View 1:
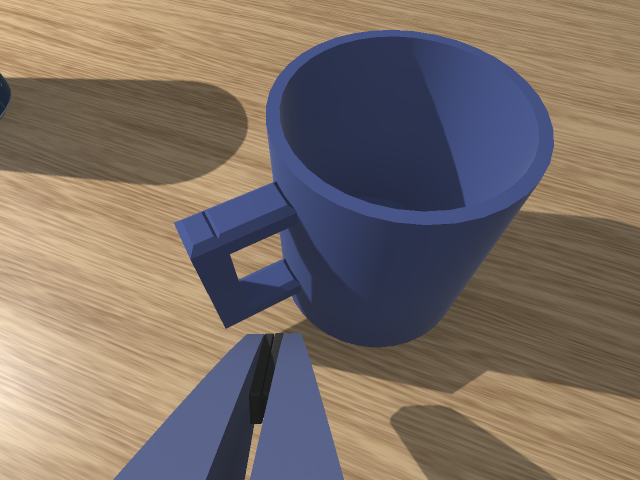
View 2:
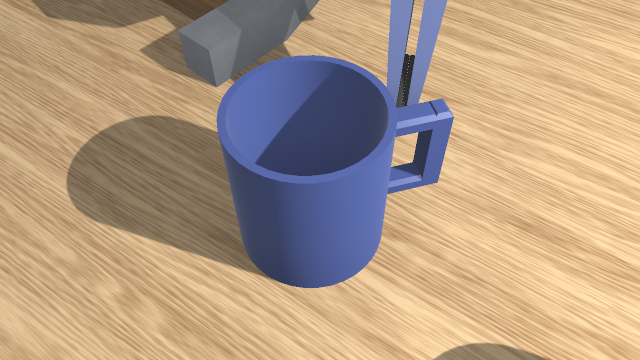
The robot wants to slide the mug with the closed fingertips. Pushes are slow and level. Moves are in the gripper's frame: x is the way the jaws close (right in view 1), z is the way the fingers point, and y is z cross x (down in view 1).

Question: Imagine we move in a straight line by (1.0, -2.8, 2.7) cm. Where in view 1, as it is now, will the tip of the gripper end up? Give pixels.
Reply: (309, 227)

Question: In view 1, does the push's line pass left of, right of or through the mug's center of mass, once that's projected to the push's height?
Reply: Left of it

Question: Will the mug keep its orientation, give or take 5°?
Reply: No

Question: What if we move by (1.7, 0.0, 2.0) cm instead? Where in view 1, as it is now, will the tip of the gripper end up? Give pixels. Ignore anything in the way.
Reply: (331, 317)

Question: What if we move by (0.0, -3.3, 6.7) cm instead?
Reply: (286, 202)

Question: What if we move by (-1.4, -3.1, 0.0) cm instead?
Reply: (218, 232)

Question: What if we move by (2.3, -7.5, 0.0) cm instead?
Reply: (362, 52)
